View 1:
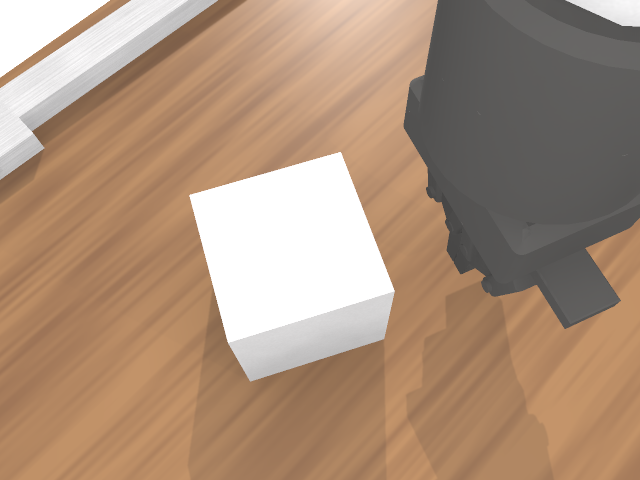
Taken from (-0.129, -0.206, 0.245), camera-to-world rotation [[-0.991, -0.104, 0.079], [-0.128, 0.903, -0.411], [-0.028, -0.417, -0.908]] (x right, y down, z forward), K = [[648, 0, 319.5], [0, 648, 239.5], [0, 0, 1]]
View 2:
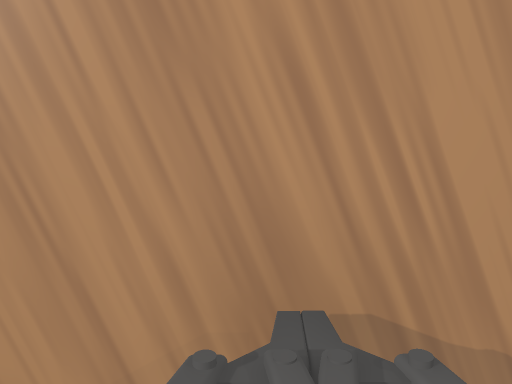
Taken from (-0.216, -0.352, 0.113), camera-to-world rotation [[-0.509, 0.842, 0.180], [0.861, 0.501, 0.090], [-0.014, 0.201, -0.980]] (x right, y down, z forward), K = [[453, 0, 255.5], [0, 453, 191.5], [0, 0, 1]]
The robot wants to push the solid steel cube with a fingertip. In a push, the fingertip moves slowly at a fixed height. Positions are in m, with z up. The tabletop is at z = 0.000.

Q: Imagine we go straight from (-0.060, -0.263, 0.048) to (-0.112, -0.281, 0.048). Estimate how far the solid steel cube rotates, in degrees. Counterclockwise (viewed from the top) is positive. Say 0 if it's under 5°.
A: 22
